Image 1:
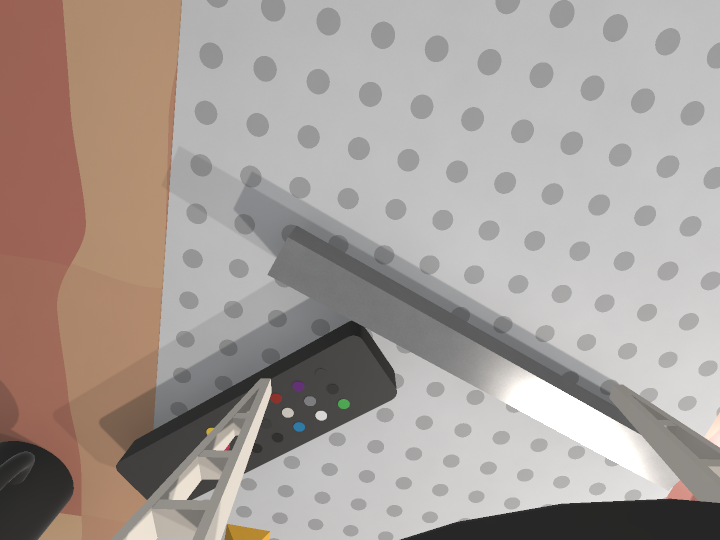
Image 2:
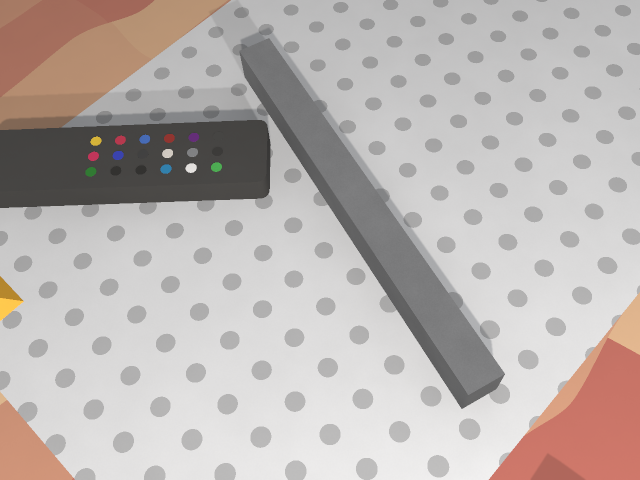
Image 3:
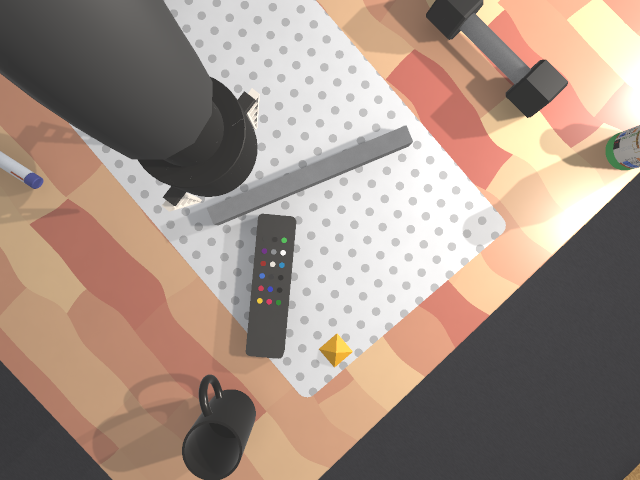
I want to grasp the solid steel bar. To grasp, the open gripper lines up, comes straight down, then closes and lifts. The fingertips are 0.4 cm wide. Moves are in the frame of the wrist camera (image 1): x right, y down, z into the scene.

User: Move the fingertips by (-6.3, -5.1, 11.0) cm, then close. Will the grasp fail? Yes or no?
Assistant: Yes

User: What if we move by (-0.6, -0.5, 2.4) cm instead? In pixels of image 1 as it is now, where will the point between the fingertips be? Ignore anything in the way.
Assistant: (408, 350)

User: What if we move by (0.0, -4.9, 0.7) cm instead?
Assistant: (435, 210)

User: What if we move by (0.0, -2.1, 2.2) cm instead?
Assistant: (426, 302)

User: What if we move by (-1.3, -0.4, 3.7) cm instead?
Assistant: (382, 346)

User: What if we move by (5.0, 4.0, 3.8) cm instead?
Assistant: (557, 467)

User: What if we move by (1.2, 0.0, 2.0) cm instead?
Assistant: (463, 369)

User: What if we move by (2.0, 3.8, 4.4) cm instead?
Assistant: (469, 454)

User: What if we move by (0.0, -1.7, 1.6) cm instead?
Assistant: (429, 316)
